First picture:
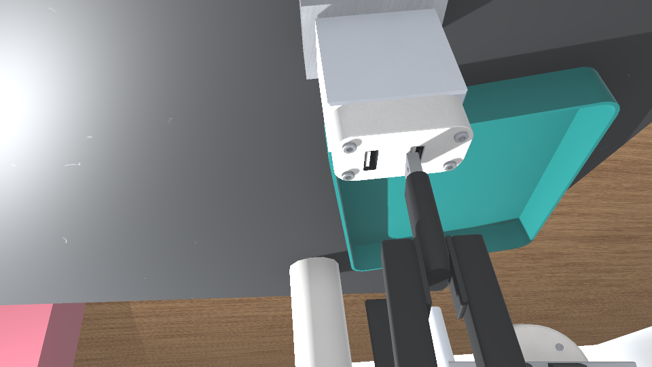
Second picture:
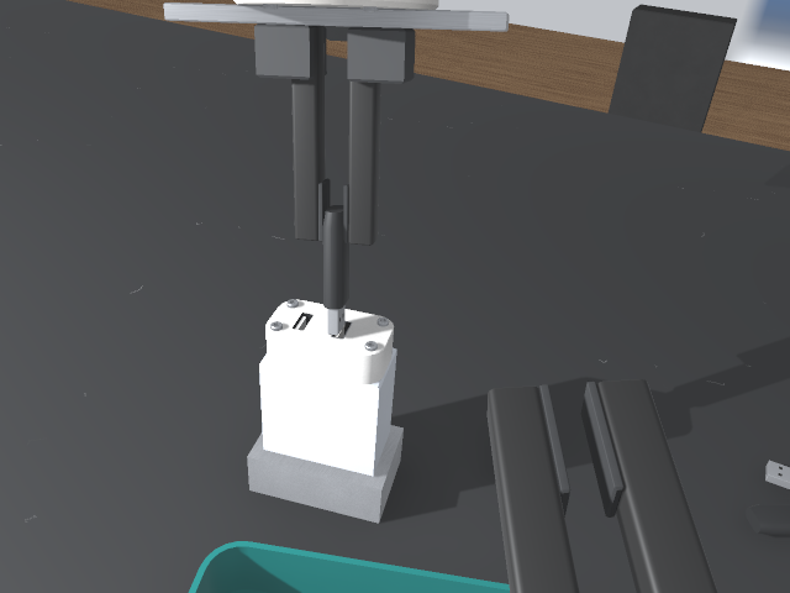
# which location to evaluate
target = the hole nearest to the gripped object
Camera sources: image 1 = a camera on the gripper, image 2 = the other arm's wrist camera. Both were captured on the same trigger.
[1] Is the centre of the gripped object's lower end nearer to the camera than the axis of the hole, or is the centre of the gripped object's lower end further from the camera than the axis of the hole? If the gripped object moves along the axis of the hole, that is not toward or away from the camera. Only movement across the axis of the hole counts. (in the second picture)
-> nearer
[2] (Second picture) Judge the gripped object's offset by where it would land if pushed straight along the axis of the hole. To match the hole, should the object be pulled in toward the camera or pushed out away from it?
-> Pushed out
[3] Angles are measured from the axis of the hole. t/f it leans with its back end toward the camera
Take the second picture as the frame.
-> false
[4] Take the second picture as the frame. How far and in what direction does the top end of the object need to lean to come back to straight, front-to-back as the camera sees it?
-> 12° toward the camera
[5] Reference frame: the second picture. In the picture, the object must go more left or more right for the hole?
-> More right
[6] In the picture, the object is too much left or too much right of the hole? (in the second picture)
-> Too much left
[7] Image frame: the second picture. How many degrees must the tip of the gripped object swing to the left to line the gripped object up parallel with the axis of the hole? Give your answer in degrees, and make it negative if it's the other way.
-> 1
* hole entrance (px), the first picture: [415, 156]
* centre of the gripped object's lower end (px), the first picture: [411, 163]
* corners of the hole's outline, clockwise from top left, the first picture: [411, 147], [424, 146], [418, 165], [407, 166]
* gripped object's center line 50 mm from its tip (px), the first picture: [436, 275]
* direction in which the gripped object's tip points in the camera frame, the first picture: [-0.02, -0.72, 0.69]
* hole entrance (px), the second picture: [341, 329]
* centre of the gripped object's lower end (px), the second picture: [336, 329]
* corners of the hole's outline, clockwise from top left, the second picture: [341, 320], [351, 322], [342, 338], [331, 336]
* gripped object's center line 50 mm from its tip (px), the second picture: [336, 212]
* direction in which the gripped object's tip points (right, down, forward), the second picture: [-0.03, 0.93, 0.36]
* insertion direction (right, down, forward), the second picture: [-0.07, 0.84, 0.54]
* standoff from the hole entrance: 1.4 mm
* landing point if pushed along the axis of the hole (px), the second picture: [336, 332]
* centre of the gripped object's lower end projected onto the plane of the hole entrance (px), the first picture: [410, 160]
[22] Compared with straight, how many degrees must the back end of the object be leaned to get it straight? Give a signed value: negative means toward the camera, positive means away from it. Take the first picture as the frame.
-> +12°
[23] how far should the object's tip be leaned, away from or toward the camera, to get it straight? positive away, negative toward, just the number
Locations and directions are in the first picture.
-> -12°
